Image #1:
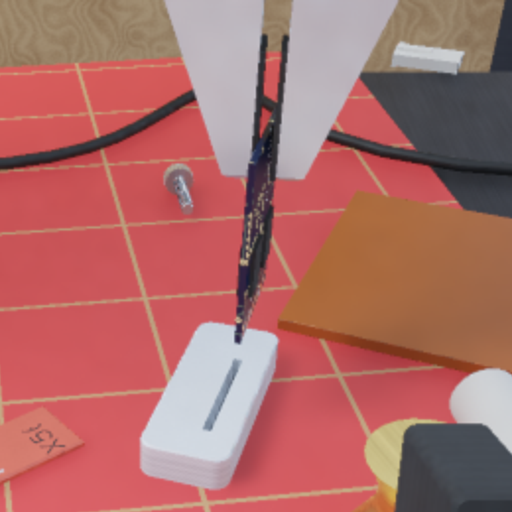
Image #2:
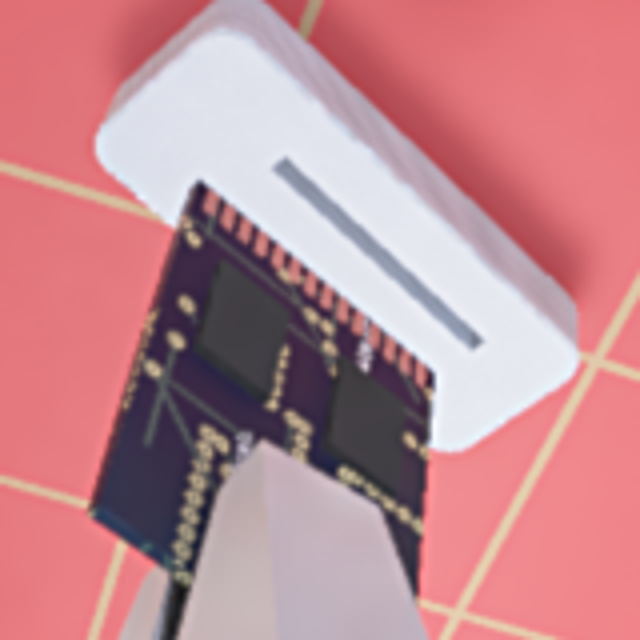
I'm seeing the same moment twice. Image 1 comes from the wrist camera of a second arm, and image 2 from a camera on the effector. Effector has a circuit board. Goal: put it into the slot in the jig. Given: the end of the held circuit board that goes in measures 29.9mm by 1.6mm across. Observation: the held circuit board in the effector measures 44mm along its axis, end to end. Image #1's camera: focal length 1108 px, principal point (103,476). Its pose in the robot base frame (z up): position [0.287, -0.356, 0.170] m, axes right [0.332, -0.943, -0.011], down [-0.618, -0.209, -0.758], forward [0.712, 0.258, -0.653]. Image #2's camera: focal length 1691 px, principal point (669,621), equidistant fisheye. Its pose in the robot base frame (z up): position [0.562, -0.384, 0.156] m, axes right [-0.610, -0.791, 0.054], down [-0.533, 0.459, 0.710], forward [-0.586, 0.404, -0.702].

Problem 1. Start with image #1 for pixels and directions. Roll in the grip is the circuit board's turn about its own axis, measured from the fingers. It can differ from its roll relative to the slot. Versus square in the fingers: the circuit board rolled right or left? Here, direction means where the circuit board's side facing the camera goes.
left
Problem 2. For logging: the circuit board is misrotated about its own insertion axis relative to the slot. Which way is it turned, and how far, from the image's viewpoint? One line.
counterclockwise 2.3 degrees
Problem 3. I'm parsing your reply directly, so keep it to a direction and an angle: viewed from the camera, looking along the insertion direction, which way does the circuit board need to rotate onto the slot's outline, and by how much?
clockwise 2.3°
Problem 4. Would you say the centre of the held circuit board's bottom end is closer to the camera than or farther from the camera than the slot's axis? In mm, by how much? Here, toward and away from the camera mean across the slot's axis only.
farther, 9 mm
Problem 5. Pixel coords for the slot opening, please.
(223,393)
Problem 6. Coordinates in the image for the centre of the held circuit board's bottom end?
(250,310)
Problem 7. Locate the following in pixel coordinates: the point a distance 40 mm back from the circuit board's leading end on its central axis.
(264,150)
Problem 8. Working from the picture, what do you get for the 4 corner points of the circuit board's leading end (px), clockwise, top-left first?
(258,278), (265,279), (240,345), (233,344)
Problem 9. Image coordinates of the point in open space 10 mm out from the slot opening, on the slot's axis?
(225,359)
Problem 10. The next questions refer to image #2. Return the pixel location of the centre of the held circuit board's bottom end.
(316,281)
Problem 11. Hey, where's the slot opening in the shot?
(381,257)
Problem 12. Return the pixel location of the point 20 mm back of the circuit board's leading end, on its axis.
(290,416)
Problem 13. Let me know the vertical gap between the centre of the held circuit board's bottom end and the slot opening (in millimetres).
18 mm
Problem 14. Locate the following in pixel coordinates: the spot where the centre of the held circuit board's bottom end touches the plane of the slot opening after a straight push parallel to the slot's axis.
(337,180)
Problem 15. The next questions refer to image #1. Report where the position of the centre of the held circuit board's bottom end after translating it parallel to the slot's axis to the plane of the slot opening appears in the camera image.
(244,373)
